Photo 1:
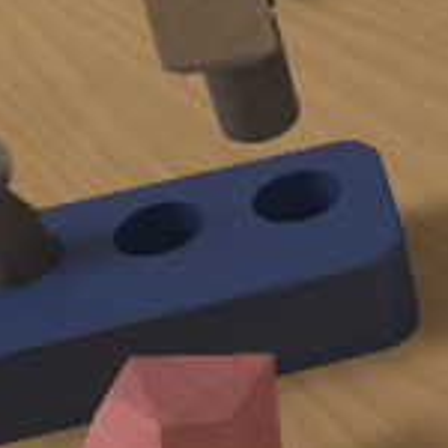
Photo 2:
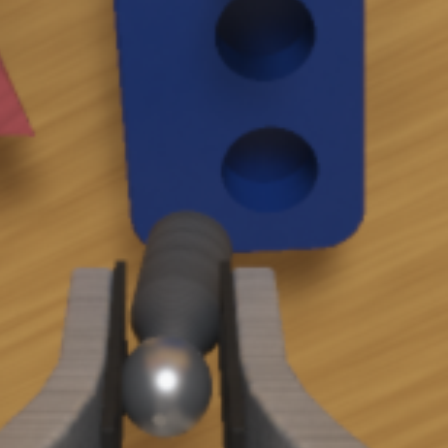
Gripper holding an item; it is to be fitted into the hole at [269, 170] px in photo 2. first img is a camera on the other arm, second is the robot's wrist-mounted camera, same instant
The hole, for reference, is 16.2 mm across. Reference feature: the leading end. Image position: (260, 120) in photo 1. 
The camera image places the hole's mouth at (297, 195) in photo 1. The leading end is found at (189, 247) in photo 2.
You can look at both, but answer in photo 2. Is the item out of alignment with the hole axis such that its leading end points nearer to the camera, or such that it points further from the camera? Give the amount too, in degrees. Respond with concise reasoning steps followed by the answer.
If it were straight, the item would be seen about 34° from end-on
It's seen about 34° from end-on
Its rear end leans 34 - 34 = 0°
Answer: 0 degrees
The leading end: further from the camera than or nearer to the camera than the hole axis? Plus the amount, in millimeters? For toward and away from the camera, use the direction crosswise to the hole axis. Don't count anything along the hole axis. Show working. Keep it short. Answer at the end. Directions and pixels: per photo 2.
Photo 2: leading end at (189, 247), hole at (269, 170)
Photo 1: leading end at (260, 120), hole at (297, 195)
Let g be the gap along the axis, d the offset away from photo 2's camera, and s the offset to the right in photo 2
s ≈ -13.5 mm
In photo 2 it looks 8.9 mm out along the axis: 0.51 g + 0.86 d + 0.06 s = 8.9
In photo 1 it looks 12.7 mm out along the axis: 0.84 g + 0.01 d + 0.54 s = 12.7
Solving: g = 23.8 mm, d = -2.8 mm
Answer: 2.8 mm nearer
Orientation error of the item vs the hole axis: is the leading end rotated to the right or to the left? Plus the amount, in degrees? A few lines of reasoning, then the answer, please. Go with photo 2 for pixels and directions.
Leading end at (189, 247)
30 mm back along its center line: (164, 393)
If it were straight, that would be at (193, 396)
The difference has a component of 28.9 px to the left
At about 8.44 px/mm, that's 28.9 / 8.44 = 3.4 mm
Its rear end leans asin(3.4 / 30) = 7° that way, so its leading end points to the right
Answer: 7 degrees right
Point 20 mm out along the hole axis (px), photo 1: (272, 97)
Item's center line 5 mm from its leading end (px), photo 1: (253, 94)
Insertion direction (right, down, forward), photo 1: [0.14, 0.82, 0.55]
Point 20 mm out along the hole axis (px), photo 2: (281, 240)
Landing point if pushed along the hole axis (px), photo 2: (187, 163)
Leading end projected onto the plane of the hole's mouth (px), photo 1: (293, 242)
